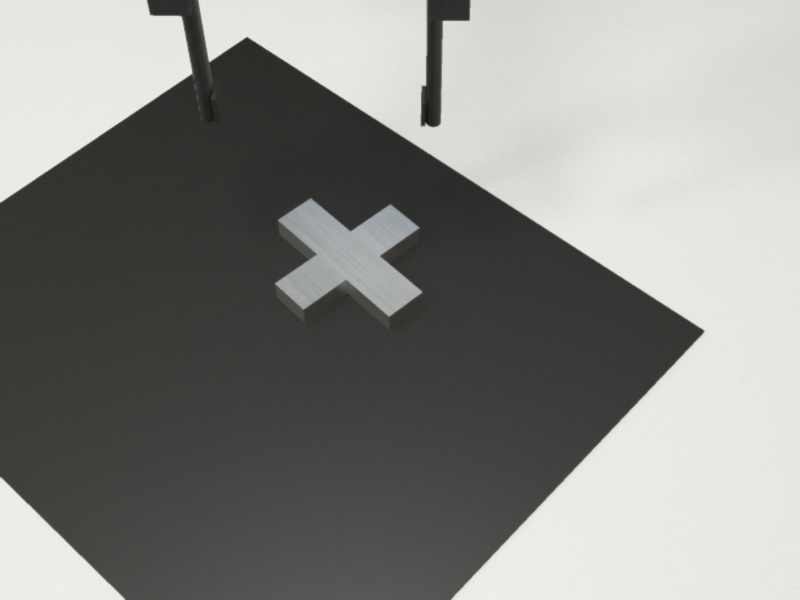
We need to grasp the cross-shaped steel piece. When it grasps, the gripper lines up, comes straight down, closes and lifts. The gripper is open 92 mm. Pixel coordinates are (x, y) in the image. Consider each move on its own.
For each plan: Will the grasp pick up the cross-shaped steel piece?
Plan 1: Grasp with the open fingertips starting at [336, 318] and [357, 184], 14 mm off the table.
No.
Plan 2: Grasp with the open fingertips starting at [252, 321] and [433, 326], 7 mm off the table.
No.
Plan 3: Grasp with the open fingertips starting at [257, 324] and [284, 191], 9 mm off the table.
No.
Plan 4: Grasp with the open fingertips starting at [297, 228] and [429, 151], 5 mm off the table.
No.
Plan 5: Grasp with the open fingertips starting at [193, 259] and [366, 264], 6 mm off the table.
No.
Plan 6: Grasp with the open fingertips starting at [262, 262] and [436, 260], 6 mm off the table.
Yes.
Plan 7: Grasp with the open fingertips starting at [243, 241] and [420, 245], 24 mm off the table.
No.
